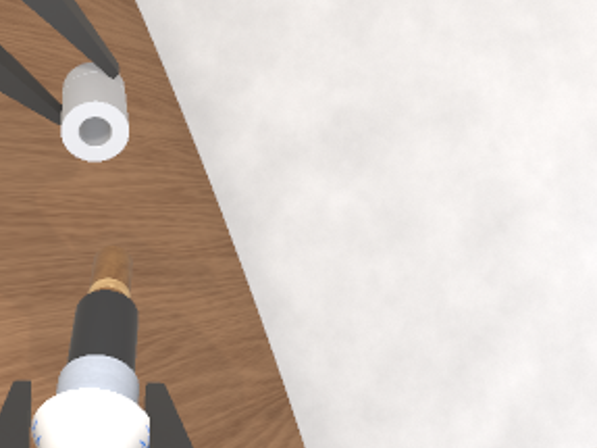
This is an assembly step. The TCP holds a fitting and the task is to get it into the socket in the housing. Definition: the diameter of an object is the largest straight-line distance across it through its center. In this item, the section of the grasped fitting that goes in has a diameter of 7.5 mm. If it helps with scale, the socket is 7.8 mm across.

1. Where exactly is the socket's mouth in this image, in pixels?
(95, 132)
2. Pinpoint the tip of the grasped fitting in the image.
(113, 261)
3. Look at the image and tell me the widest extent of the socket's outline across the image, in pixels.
33 px
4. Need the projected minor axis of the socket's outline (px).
29 px
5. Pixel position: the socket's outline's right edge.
(111, 131)
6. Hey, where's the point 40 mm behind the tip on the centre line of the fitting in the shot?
(96, 403)
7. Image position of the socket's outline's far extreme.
(95, 146)
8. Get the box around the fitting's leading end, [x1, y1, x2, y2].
[93, 244, 132, 277]
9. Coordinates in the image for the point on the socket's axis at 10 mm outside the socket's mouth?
(95, 151)
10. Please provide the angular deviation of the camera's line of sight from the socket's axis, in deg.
26°
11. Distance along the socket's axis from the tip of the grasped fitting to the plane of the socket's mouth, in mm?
53 mm
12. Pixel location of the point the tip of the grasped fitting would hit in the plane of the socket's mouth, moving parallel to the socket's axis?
(106, 138)
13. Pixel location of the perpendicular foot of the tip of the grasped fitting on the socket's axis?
(99, 254)
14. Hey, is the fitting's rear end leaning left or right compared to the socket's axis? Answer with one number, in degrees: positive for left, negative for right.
5
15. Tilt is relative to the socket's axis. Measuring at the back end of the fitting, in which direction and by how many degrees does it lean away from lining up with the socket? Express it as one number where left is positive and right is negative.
+5°
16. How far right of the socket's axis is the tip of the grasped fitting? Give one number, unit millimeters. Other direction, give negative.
3
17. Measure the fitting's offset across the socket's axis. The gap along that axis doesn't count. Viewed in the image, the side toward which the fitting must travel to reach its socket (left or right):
Left
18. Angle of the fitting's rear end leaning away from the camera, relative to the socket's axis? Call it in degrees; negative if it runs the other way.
-1
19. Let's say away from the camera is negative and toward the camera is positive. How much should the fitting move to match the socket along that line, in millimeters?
+2 mm
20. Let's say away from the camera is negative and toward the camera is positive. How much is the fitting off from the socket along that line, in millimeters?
-2 mm
